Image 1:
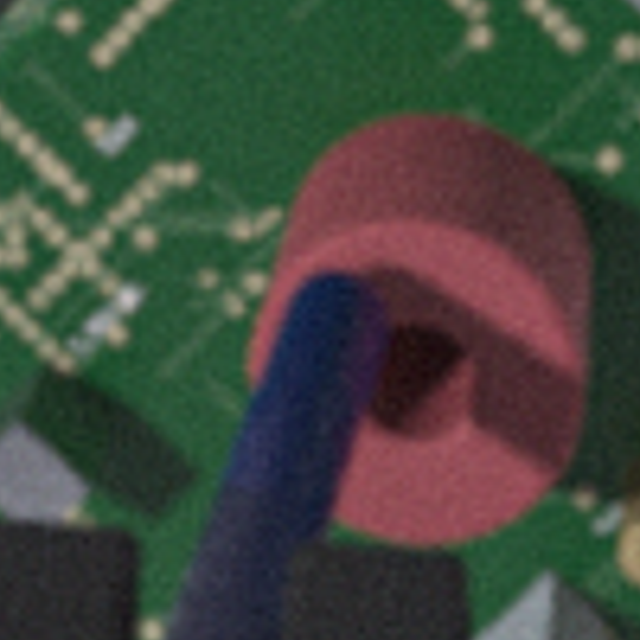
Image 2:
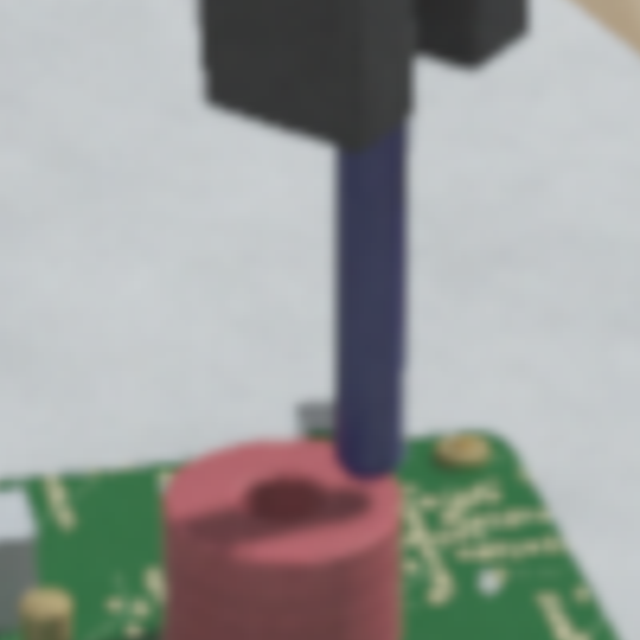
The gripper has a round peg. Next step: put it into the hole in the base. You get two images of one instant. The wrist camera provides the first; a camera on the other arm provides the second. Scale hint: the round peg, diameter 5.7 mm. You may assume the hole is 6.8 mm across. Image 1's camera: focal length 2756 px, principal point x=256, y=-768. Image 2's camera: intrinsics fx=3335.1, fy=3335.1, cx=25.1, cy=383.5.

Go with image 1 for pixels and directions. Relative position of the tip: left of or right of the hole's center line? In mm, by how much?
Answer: left, 4.7 mm
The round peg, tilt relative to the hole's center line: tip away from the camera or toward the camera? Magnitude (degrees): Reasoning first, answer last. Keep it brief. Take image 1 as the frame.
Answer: If it were straight, the round peg would be seen about 26° from end-on
It's seen about 29° from end-on
Its tail end leans 29 - 26 = 3° away from the camera, so its tip points toward the camera
So: toward, 3°
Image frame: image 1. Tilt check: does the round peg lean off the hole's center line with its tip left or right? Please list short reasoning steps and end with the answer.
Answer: Tip at x=343, y=298
20 mm back along its center line: x=275, y=506
If it were straight, that would be at x=297, y=491
The difference has a component of 19.2 px left
At about 21.25 px/mm, that's 19.2 / 21.25 = 0.9 mm
Its tail end leans asin(0.9 / 20) = 3° that way, so its tip points right
So: right
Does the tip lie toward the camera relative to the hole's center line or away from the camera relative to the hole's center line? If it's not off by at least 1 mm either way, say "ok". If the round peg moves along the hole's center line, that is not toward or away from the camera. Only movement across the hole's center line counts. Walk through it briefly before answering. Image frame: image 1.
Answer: Image 1: tip at x=343, y=298, hole at x=415, y=386
Image 2: tip at x=368, y=479, hole at x=281, y=495
Let g be the gap along the axis, d the offset away from image 1's camera, and s the offset to the right in image 1
s ≈ -4.7 mm
In image 1 it looks -3.5 mm out along the axis: 0.46 g + 0.89 d + 0.03 s = -3.5
In image 2 it looks 1.3 mm out along the axis: 0.86 g + 0.37 d - 0.36 s = 1.3
Solving: g = 1.5 mm, d = -4.6 mm
So: toward
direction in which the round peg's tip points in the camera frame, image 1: [0.19, -0.12, 0.97]
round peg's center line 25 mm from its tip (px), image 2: x=371, y=174
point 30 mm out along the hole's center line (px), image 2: x=282, y=140
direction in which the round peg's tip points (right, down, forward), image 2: [0.04, 0.90, 0.43]
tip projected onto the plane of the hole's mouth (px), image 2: x=368, y=496
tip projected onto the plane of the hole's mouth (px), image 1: x=347, y=285
